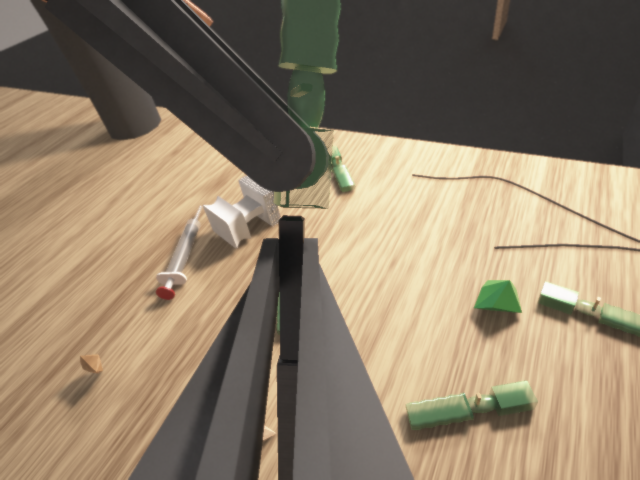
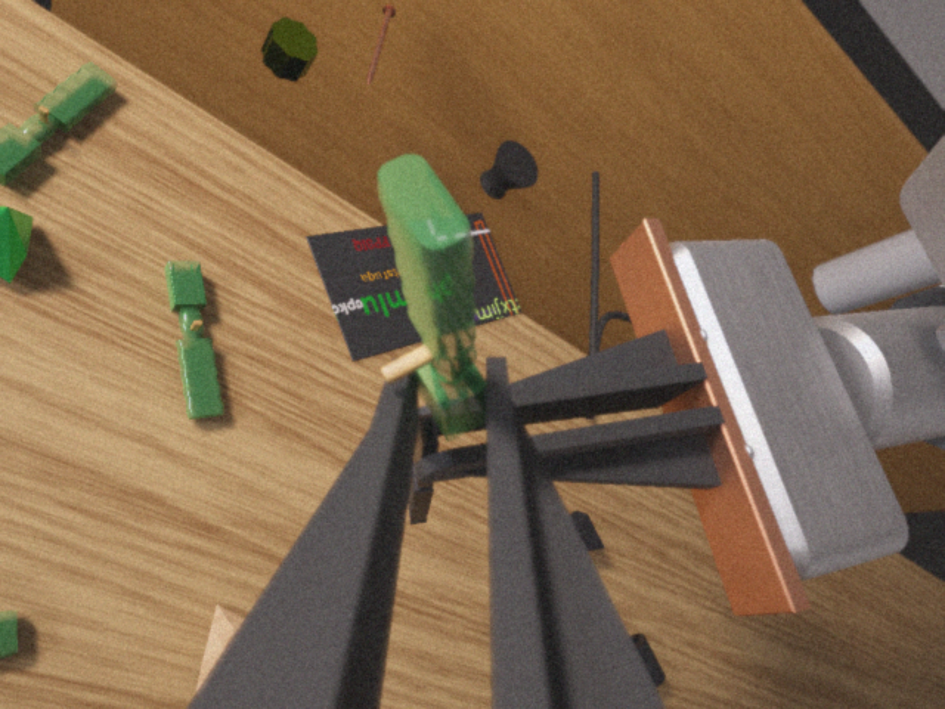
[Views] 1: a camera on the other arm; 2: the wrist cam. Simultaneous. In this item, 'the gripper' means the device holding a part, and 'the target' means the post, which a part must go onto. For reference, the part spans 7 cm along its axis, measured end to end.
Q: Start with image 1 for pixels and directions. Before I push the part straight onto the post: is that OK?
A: No. Swing the part's tail end 3° left and 7° closer to the camera, pivoting on its leading end. Twist it 22° clockwise, as seen from its tail end. Move the part 2.5 mm left and 5.8 mm farther from the camera. Then guide it straight on.
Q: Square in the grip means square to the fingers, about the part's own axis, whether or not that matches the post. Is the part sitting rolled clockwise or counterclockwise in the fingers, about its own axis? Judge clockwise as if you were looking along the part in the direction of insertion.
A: counterclockwise
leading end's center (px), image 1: (300, 206)
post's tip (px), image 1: (291, 216)
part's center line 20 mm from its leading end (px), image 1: (304, 131)
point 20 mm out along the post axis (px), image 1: (291, 146)
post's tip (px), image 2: (429, 428)
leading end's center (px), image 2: (453, 406)
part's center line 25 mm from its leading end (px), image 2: (446, 360)
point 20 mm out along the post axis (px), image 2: (433, 398)
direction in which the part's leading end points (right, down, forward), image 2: [0.02, 0.41, 0.91]
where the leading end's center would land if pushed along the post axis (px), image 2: (451, 412)
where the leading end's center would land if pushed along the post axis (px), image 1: (300, 221)
